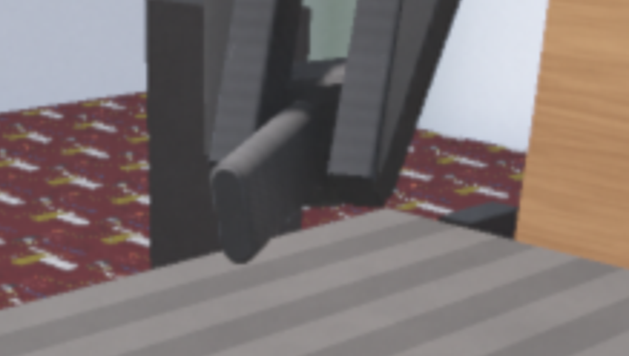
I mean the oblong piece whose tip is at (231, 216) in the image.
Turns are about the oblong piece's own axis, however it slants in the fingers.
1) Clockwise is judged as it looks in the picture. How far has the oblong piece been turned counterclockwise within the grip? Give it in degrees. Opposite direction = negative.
10
